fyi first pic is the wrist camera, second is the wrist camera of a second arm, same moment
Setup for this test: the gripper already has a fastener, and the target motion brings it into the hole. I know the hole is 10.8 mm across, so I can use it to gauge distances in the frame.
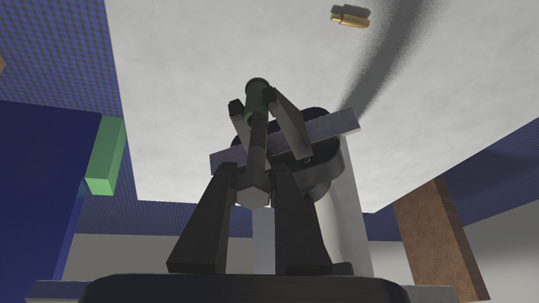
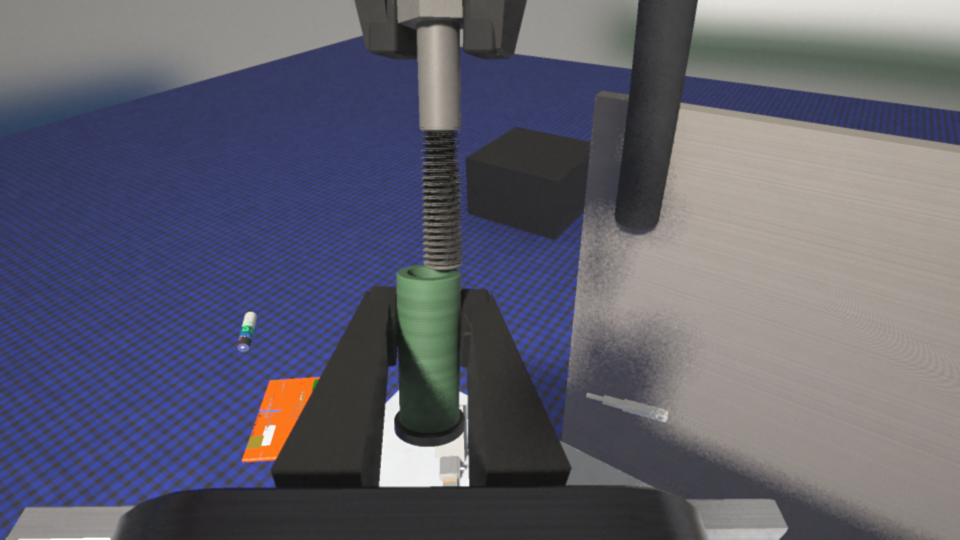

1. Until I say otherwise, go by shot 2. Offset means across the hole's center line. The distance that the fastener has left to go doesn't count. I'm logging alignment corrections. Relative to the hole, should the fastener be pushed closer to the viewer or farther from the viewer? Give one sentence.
It should be pushed closer to the viewer.
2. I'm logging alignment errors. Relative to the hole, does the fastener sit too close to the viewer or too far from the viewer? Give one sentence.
It sits too far from the viewer.
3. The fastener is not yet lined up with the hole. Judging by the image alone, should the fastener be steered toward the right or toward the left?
Toward the left
